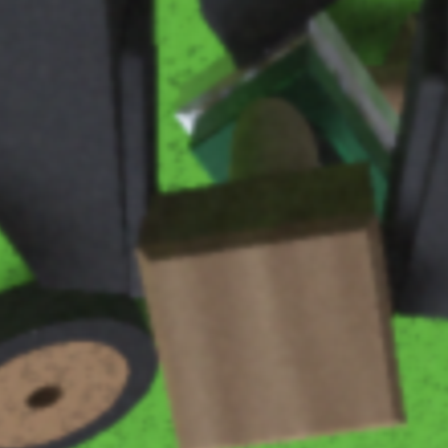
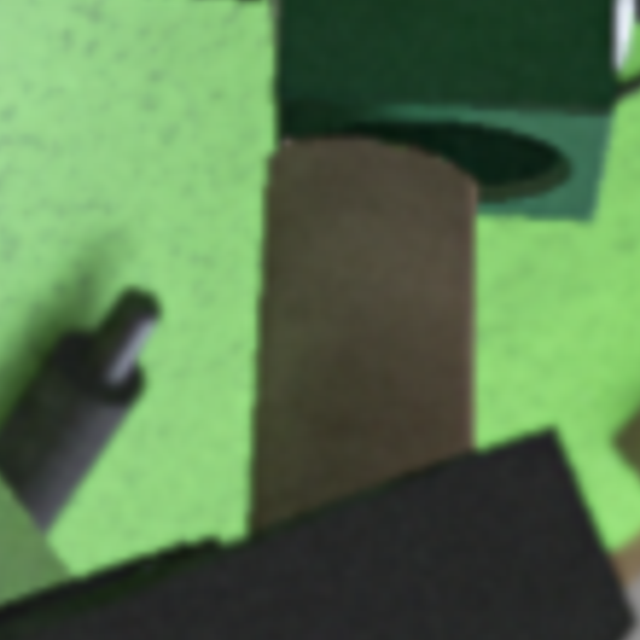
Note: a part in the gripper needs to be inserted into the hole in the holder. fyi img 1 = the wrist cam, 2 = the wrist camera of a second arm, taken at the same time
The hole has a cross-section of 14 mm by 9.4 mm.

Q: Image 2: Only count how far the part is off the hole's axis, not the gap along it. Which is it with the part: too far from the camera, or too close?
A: Too far from the camera, 1 mm.

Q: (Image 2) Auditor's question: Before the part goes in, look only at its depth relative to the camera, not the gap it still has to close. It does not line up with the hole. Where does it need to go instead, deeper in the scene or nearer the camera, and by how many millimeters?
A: Nearer the camera, 1 mm

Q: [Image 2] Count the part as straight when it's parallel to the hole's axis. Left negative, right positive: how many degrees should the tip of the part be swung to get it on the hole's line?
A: 2°

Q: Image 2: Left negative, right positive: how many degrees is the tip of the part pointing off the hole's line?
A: -2°

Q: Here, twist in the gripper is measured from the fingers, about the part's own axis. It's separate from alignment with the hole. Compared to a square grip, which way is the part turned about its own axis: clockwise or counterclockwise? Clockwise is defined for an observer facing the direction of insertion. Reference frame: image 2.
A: counterclockwise

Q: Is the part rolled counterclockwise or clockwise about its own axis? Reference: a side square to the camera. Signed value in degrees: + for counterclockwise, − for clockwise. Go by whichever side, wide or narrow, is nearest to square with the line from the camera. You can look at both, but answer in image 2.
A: -26

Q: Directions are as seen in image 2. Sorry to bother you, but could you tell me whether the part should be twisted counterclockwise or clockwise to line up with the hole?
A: Counterclockwise

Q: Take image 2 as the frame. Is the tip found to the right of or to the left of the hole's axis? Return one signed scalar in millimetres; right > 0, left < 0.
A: -4

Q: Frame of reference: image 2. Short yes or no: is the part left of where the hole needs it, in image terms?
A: Yes
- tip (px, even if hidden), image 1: (274, 158)
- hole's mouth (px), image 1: (302, 183)
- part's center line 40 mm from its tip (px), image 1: (274, 333)
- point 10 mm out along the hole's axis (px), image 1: (302, 217)
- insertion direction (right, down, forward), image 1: [0.03, -0.41, 0.91]
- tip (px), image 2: (372, 170)
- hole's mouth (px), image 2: (440, 163)
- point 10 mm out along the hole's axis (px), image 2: (430, 324)
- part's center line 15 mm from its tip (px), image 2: (365, 417)
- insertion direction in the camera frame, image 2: [0.06, -0.87, 0.48]
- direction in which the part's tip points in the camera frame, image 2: [0.02, -0.88, 0.48]
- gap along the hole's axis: 0 mm
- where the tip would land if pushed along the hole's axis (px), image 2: (372, 164)
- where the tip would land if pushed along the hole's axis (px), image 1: (274, 157)
